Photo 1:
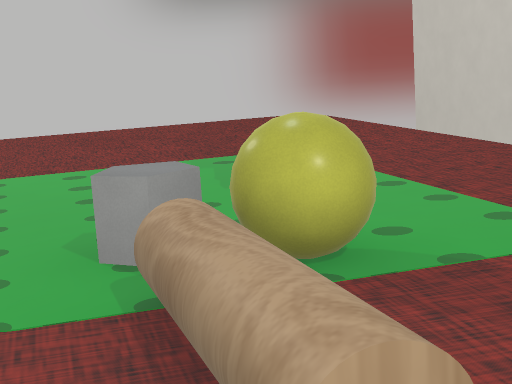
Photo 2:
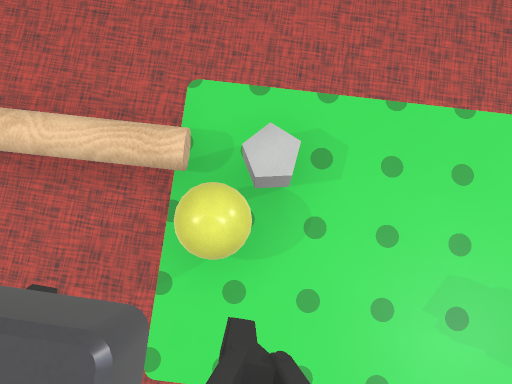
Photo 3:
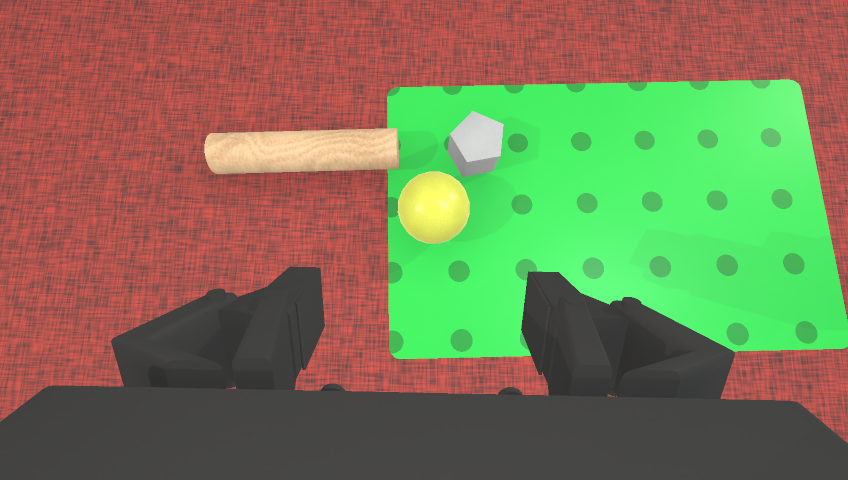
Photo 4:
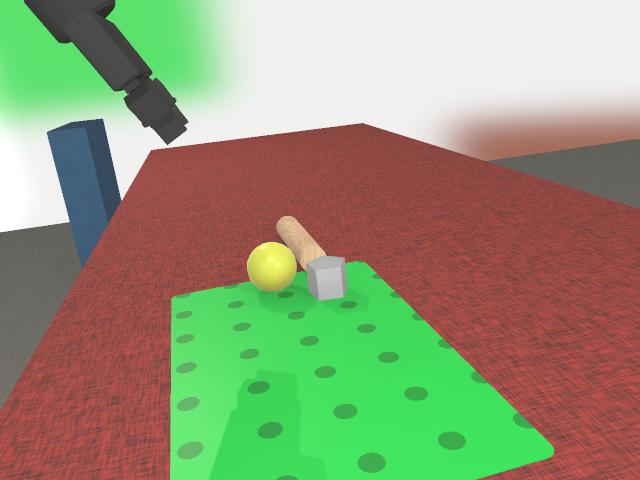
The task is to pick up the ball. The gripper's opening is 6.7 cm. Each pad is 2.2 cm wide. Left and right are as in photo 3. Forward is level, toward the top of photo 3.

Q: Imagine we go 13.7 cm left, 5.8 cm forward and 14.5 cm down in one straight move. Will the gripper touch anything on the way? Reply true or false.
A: false
